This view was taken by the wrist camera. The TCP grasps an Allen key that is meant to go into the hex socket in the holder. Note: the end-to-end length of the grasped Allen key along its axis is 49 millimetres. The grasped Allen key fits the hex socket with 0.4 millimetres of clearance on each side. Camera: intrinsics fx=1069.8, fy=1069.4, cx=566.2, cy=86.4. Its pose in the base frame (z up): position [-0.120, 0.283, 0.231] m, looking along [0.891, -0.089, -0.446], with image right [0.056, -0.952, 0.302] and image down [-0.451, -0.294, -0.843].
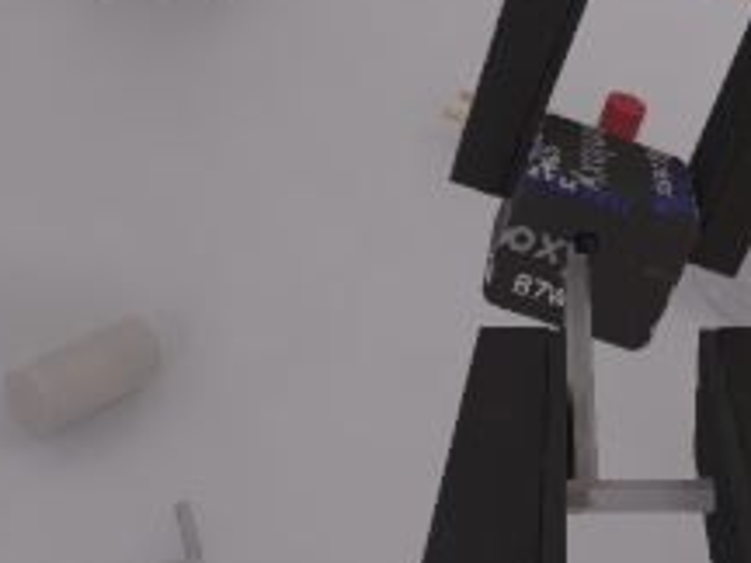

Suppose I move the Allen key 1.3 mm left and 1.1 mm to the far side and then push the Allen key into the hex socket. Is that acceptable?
Not yet. That move goes the wrong way. Twist the Allen key 21° clockwise, as seen from its rear end. Move the Allen key 1.3 mm right and 1.1 mm to the far side. Then guide it straight in.
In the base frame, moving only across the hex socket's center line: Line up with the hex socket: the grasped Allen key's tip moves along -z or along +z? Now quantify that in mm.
-z, 0.6 mm
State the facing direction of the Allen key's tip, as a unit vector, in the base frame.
[0.99, 0.02, -0.12]
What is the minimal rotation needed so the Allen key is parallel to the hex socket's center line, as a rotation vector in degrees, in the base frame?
[0, 0, -1]
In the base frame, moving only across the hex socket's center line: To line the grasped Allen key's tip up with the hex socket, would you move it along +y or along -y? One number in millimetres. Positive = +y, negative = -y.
-1.6
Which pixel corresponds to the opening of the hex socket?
(586, 244)
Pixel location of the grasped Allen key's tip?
(576, 266)
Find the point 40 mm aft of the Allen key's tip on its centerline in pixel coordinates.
(582, 450)
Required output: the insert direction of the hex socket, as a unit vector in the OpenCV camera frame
[0.02, -0.34, 0.94]
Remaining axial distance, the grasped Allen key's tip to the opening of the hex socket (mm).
8.7 mm
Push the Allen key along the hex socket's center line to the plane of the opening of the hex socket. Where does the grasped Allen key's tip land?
(577, 238)
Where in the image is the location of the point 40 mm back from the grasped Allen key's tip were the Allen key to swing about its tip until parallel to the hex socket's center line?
(573, 448)
